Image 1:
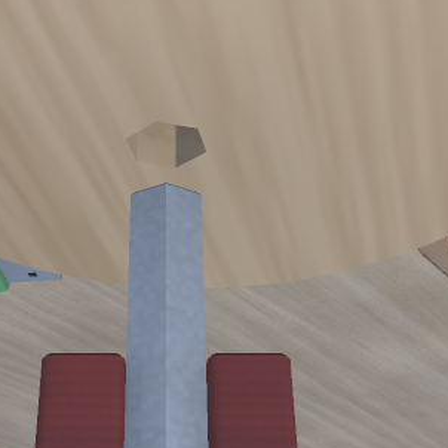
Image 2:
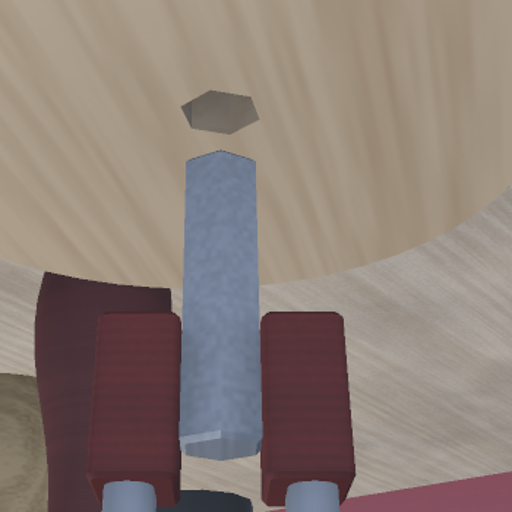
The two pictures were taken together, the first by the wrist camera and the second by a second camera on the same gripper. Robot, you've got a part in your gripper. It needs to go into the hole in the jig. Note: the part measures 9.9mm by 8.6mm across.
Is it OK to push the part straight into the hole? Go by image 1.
Not yet. Twist the part 13.7 degrees counterclockwise, as seen from its rear end. Then guide it straight in.
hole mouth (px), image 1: [166, 145]
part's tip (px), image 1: [166, 201]
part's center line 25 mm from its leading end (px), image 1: [166, 402]
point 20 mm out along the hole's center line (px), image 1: [166, 288]
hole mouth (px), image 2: [220, 113]
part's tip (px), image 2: [220, 167]
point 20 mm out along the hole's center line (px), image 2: [220, 253]
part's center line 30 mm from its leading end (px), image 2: [220, 411]
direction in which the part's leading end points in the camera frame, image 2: [0.00, -0.80, 0.61]
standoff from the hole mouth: 8.2 mm
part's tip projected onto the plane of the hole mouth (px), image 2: [220, 112]
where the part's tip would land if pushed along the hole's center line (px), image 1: [166, 145]
